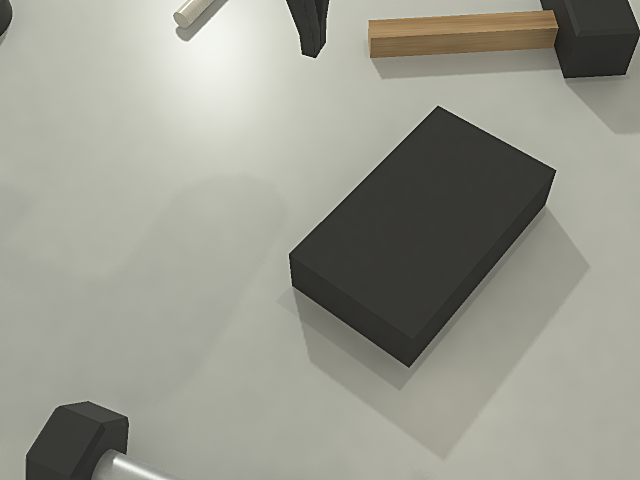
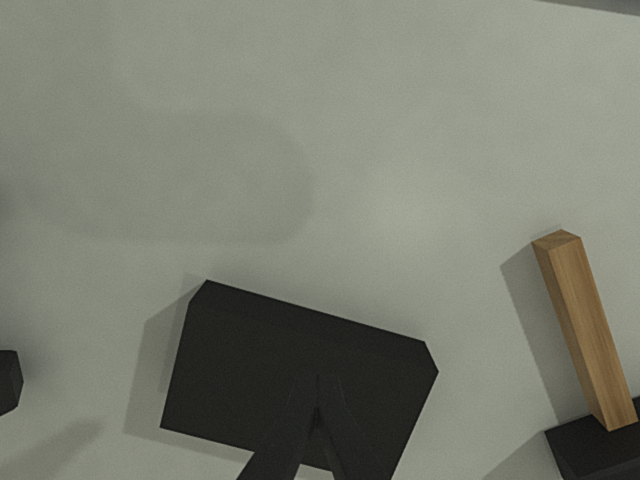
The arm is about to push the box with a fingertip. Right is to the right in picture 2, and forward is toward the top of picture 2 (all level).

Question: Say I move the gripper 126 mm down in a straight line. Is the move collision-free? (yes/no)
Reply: yes
